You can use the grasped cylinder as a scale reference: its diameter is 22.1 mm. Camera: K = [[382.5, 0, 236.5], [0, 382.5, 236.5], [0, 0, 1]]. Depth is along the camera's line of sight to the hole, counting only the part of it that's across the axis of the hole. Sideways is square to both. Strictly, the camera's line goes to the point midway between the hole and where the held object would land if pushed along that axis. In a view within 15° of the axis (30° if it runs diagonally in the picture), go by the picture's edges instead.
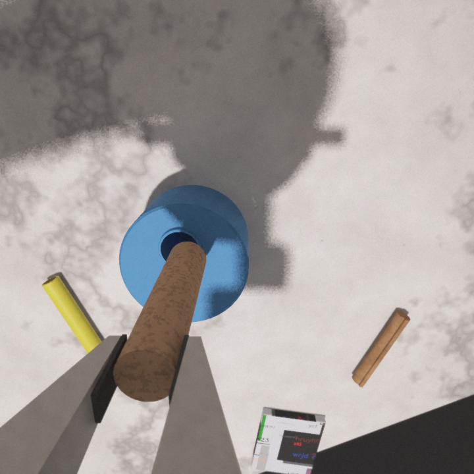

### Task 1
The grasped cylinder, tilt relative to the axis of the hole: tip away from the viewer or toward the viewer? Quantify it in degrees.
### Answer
0.0 degrees
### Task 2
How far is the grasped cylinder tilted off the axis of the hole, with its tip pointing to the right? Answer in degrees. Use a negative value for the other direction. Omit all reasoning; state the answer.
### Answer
0.0
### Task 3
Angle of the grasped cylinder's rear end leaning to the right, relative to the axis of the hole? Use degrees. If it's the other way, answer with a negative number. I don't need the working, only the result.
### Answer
0.0
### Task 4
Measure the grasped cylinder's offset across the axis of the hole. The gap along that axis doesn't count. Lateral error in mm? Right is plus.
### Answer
7 mm
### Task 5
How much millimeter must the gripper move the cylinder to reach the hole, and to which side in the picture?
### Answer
7 mm to the left
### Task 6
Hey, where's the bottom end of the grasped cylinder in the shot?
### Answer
[187, 258]
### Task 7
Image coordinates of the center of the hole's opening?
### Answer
[179, 250]
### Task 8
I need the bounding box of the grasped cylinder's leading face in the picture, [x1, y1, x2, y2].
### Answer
[169, 241, 206, 275]
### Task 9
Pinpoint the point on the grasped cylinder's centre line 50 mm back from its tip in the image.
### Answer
[172, 300]
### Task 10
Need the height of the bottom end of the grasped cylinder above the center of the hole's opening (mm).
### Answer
13 mm
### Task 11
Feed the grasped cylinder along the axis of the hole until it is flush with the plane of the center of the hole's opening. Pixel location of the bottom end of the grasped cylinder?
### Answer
[190, 250]
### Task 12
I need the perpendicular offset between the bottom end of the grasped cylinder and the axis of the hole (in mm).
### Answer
7 mm
